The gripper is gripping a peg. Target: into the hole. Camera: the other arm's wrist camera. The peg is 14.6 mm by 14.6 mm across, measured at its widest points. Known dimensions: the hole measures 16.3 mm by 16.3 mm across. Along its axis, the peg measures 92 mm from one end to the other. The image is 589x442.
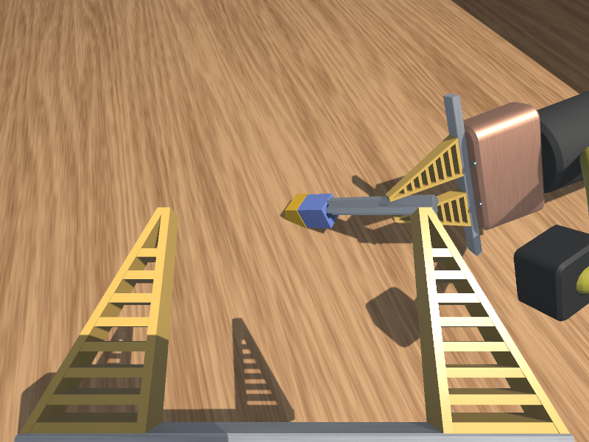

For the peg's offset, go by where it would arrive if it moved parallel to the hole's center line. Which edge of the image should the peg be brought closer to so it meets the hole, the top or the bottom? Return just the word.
bottom
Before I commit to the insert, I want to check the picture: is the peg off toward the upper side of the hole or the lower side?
It's off toward the upper side in the picture.
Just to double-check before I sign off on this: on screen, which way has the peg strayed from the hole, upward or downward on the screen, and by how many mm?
Upward, 3.8 mm
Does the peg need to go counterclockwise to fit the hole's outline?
Yes
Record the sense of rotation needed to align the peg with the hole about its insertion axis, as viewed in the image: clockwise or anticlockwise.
anticlockwise
